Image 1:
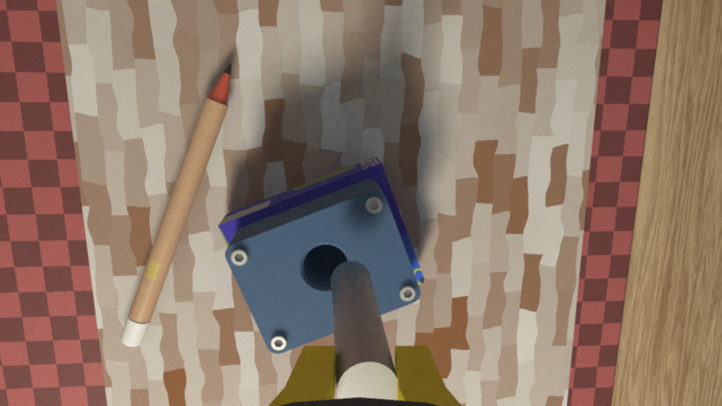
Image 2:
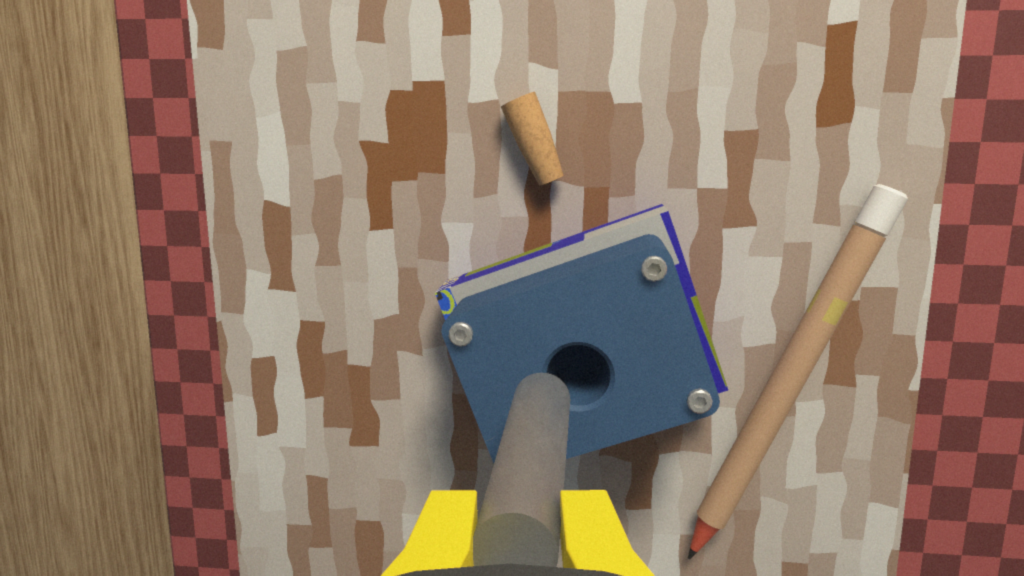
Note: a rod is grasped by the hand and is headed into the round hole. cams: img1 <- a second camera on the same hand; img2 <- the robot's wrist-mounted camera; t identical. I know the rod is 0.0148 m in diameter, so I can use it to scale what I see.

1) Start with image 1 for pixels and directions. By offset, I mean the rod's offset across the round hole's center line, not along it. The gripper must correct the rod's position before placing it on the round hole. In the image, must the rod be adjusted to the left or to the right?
To the left

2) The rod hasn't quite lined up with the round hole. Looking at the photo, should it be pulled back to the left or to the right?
It should be pulled back to the left.

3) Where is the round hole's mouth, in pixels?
(325, 267)

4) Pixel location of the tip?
(350, 279)

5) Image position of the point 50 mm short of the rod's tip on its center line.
(361, 346)

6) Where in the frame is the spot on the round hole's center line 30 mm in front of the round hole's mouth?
(326, 296)

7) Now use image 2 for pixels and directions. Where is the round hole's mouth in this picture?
(578, 377)

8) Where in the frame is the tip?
(542, 399)

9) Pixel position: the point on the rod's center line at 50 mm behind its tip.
(525, 492)

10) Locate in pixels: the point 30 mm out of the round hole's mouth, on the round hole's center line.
(576, 417)

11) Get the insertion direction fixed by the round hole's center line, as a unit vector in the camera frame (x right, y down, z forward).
[0.11, -0.21, 0.97]

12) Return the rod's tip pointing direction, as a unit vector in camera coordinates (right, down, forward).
[0.11, -0.21, 0.97]

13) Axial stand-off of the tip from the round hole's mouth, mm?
16.7 mm

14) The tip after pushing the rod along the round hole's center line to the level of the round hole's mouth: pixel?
(545, 378)

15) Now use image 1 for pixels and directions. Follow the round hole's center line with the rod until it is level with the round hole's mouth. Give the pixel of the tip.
(348, 264)
